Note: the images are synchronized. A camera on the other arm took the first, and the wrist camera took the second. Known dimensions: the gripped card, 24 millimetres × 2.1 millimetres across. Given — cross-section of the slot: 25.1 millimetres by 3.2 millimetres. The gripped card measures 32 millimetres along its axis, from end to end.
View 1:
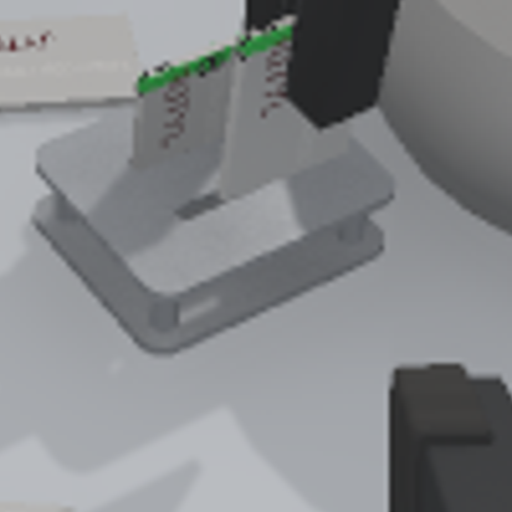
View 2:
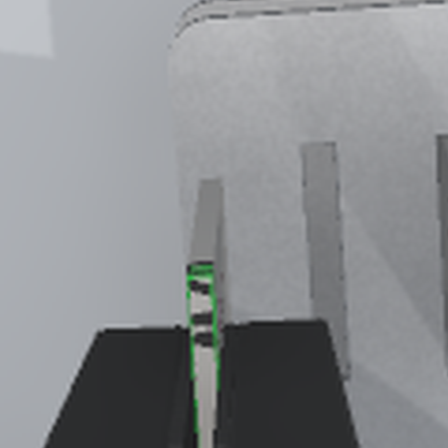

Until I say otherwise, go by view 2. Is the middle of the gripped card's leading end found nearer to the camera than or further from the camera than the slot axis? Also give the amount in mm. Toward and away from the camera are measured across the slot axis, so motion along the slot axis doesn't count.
0.0 mm

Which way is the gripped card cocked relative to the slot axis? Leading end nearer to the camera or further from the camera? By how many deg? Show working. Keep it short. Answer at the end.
If it were straight, the gripped card would be seen about 17° from end-on
It's seen about 18° from end-on
Its rear end leans 18 - 17 = 1° further from the camera, so its leading end points nearer to the camera
Answer: nearer, 1°
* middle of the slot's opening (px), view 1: (240, 187)
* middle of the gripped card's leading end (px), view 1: (282, 173)
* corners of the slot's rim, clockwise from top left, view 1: (172, 209), (294, 156), (305, 167), (183, 220)
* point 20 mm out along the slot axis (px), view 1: (252, 96)
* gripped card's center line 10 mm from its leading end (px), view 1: (290, 126)
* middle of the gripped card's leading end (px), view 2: (219, 298)
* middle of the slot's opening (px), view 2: (326, 265)
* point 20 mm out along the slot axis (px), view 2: (331, 323)
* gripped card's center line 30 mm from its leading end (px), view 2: (209, 409)
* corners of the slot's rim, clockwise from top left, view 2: (302, 146), (334, 144), (349, 380), (318, 382)
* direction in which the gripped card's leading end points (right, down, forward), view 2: [0.00, -0.26, 0.96]
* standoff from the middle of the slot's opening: 12.1 mm
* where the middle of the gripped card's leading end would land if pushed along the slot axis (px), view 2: (222, 265)
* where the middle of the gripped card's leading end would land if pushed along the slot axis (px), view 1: (274, 228)
